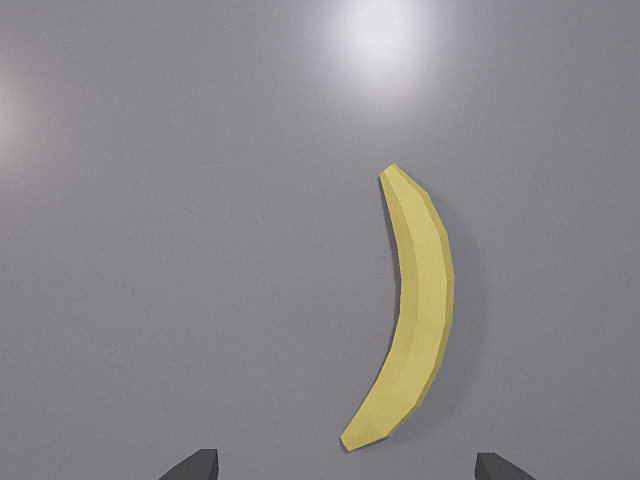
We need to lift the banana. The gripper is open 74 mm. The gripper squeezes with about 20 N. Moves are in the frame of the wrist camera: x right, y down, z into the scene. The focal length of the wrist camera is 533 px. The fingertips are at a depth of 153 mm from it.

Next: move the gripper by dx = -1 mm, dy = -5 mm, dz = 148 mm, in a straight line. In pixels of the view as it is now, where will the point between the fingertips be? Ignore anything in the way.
(331, 342)

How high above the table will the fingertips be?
7 mm

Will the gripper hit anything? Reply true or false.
true

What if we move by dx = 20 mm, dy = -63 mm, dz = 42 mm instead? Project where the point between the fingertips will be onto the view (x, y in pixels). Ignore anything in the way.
(396, 241)

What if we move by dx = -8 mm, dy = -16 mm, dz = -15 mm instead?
(317, 421)

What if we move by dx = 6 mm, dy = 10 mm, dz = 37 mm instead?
(359, 445)

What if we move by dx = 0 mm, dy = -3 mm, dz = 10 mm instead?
(345, 438)

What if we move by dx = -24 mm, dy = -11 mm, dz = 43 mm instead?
(276, 381)
